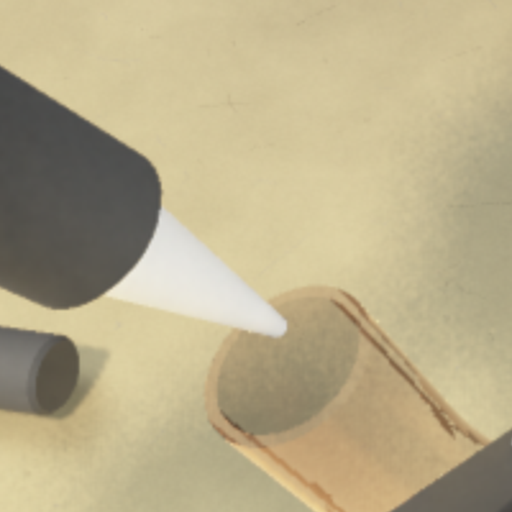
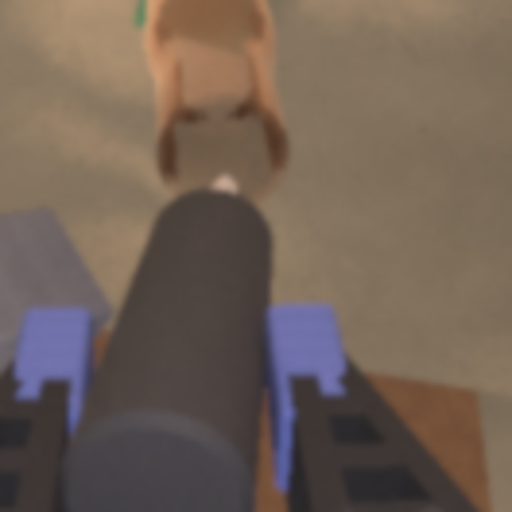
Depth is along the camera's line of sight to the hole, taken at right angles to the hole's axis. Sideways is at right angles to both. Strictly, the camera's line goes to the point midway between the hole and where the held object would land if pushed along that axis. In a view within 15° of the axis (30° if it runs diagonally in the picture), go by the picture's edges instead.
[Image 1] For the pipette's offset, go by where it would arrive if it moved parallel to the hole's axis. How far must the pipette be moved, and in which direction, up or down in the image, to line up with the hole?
2.0 mm down
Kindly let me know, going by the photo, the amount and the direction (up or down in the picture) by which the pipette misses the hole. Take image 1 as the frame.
Up, 2.0 mm
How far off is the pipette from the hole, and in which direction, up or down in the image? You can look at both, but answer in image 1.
2.0 mm up
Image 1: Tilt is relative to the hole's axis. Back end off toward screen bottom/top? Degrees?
Toward screen bottom, 11.0°
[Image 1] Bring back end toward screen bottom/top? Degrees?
Toward screen top, 11.0°
